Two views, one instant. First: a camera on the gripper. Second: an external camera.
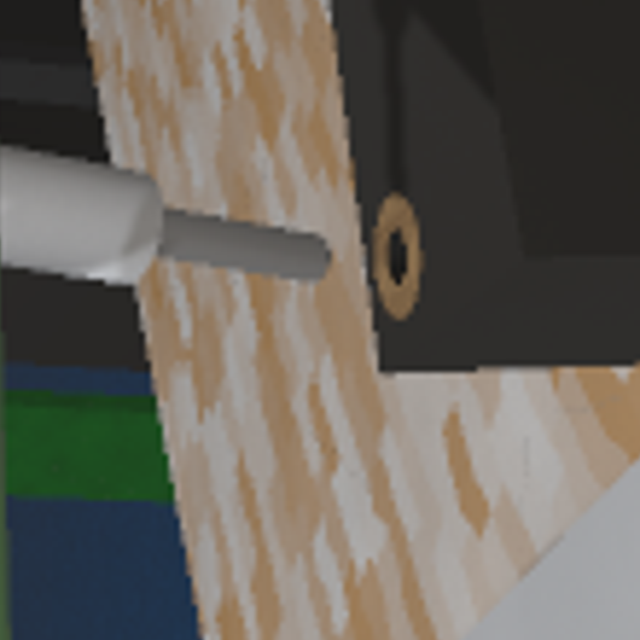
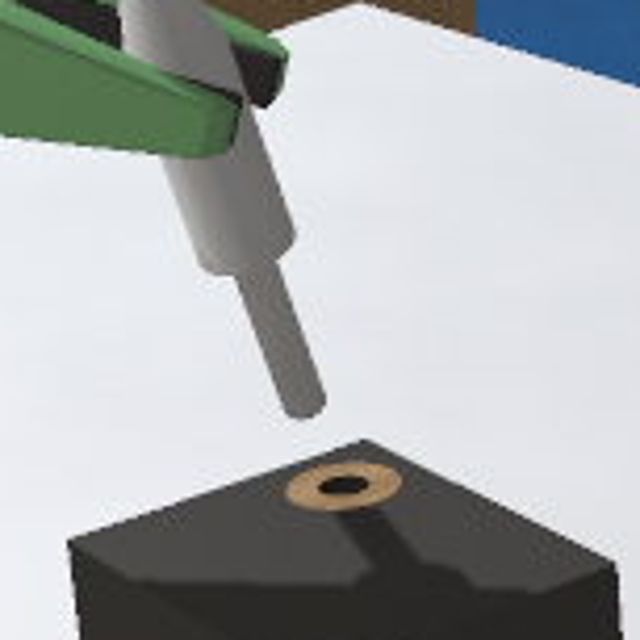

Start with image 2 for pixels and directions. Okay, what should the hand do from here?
Tilt the held plug's rear end 12° right and 12° away from the camera, pivoting on its leading end. Move the held plug 2.6 mm right. Then guide it straight in.
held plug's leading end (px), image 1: x=321, y=259
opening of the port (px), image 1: x=397, y=256
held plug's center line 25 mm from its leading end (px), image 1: x=56, y=214
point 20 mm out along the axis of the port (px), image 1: x=172, y=259
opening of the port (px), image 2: x=343, y=486
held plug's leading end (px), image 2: x=307, y=410
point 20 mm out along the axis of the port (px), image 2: x=323, y=279
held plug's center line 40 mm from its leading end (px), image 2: x=168, y=31
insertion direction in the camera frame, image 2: [0.06, 0.95, 0.31]
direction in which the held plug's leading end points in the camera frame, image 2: [0.23, 0.83, 0.51]
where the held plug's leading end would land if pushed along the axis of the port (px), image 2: x=315, y=490
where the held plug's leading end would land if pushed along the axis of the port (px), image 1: x=408, y=258
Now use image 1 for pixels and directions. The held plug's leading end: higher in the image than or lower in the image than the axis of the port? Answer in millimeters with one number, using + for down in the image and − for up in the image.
+0.2
